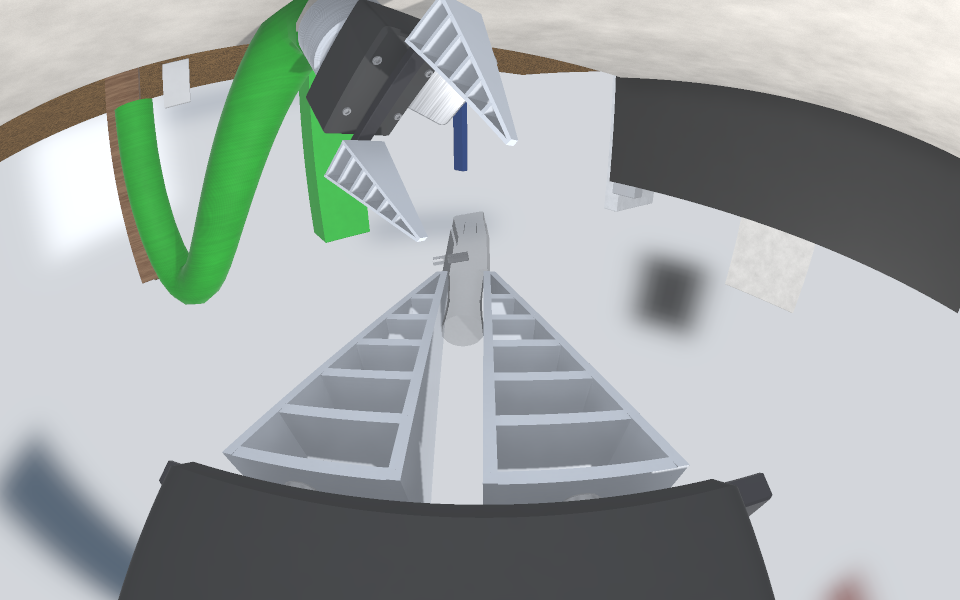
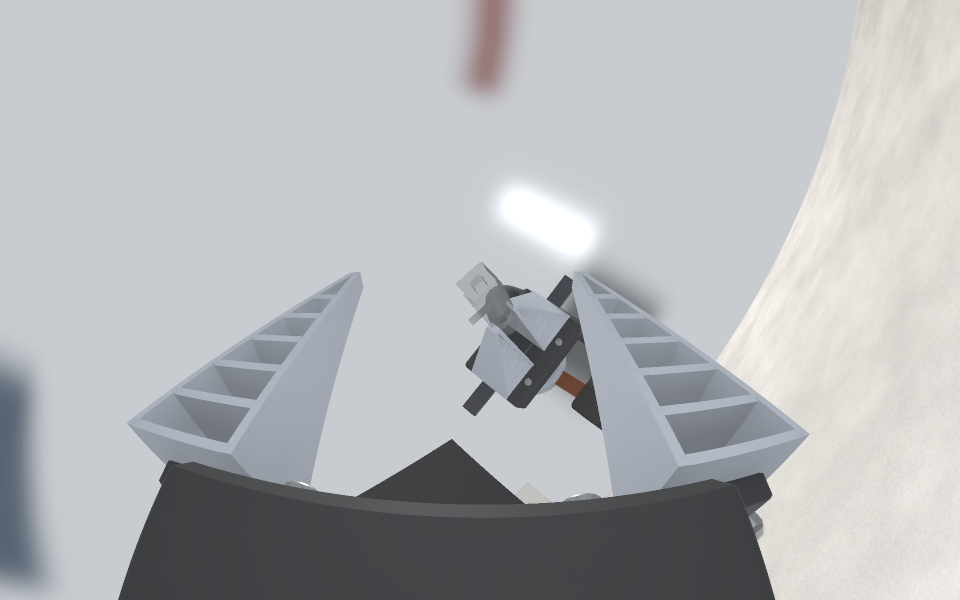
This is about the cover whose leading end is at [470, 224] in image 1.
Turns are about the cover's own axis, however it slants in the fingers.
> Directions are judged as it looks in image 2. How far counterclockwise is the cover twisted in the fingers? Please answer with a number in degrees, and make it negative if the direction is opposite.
-10
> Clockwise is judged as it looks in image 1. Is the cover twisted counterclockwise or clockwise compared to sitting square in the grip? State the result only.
counterclockwise
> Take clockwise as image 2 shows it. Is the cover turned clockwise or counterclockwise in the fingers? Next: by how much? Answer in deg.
clockwise, 10°
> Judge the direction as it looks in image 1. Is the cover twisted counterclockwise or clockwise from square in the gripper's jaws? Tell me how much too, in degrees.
counterclockwise, 10°
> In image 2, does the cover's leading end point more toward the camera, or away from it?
toward
